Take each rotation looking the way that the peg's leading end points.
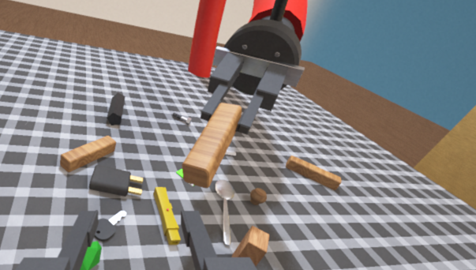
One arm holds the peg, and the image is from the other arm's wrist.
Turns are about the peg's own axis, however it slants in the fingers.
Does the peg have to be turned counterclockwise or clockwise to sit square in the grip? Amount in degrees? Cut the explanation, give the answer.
11° counterclockwise
